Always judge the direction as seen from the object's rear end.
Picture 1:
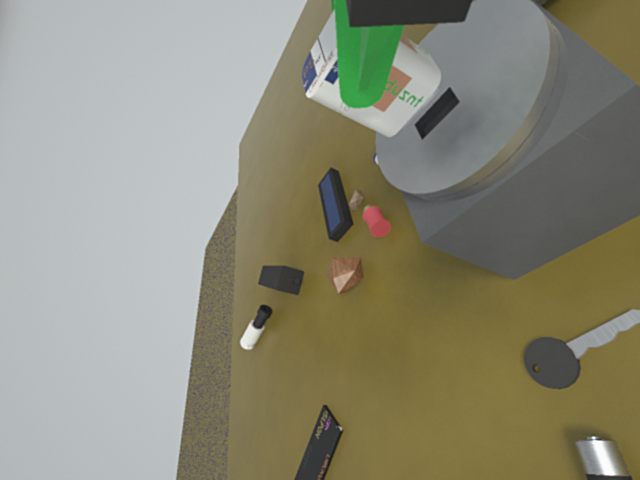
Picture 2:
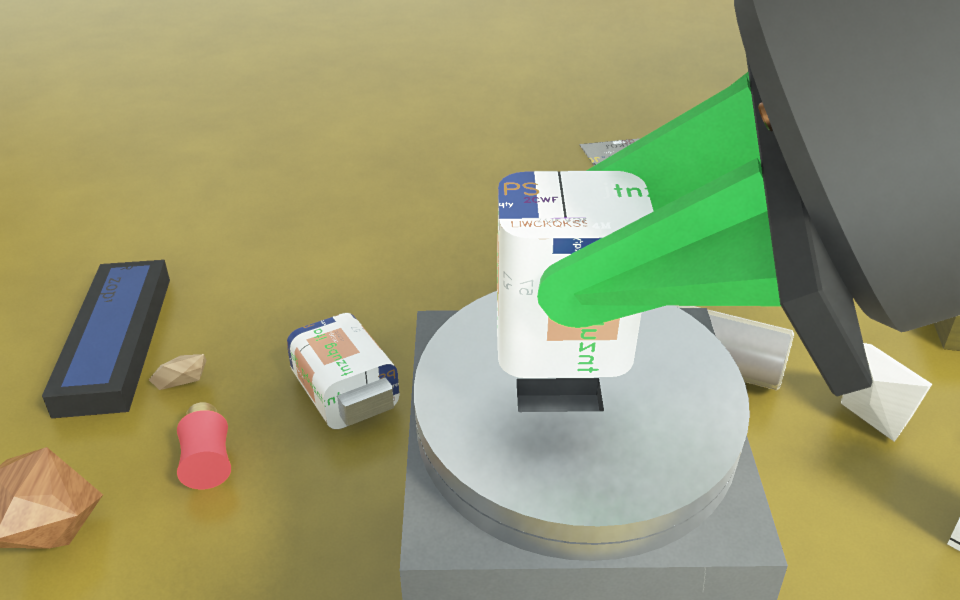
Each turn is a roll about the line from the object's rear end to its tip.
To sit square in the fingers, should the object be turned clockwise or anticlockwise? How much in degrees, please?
10° clockwise
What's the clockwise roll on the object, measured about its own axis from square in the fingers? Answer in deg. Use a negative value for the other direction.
-10
